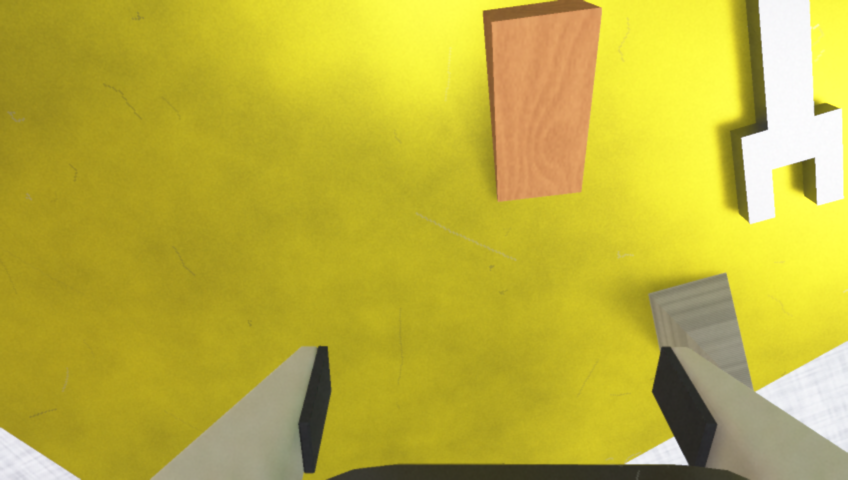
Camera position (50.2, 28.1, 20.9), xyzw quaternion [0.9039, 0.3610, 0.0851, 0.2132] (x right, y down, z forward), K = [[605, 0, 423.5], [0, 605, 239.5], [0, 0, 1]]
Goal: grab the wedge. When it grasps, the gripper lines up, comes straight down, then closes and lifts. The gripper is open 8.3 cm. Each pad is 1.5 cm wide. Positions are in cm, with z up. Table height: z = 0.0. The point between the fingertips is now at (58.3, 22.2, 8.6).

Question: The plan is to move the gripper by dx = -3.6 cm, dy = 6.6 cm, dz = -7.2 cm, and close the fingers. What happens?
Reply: It's held firmly, and lifts cleanly.
